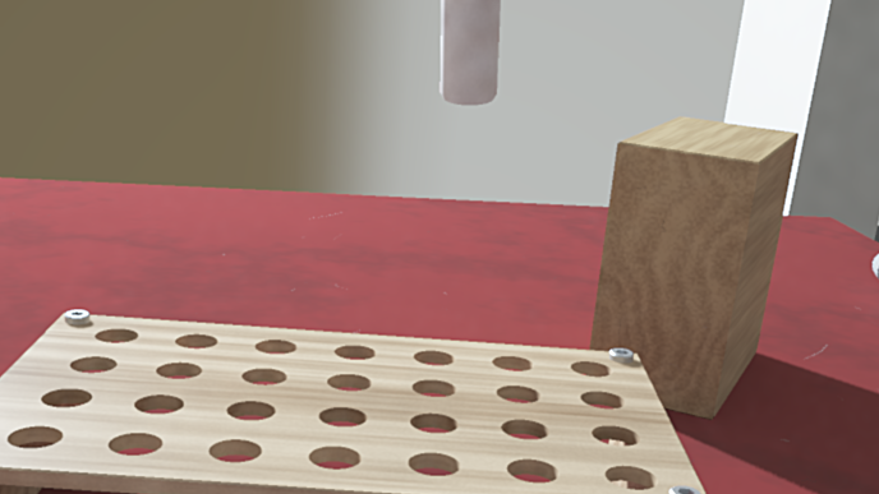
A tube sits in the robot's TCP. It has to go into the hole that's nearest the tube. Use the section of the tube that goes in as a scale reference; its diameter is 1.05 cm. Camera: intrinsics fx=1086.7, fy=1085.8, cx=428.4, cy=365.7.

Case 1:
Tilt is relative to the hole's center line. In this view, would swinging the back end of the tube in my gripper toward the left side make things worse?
Yes
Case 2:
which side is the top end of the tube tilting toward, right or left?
left
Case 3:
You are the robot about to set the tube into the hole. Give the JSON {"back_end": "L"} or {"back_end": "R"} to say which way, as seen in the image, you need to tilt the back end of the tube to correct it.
{"back_end": "R"}
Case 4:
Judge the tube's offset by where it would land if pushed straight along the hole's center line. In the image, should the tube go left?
Yes
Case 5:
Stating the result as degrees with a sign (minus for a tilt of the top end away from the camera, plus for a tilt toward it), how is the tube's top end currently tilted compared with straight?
+10°
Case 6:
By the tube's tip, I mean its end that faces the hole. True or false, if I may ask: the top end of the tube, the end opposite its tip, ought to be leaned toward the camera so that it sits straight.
False
